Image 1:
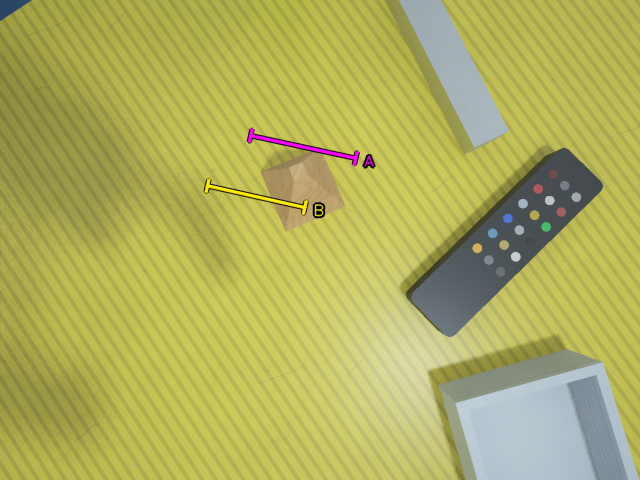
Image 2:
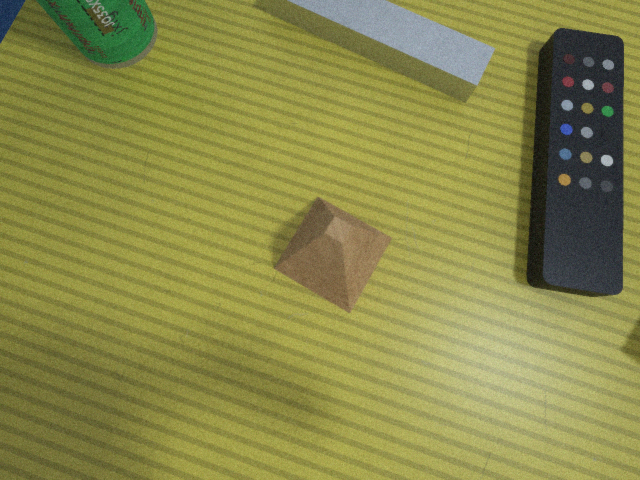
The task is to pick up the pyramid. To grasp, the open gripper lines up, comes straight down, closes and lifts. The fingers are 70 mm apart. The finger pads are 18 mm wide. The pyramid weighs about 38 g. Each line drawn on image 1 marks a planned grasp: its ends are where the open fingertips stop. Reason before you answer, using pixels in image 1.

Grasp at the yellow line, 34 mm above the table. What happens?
Open fingertips: [207, 185] and [304, 207]
Way in: a finger hits the pyramid at [307, 194].
Answer: A finger hits the pyramid on the way in.
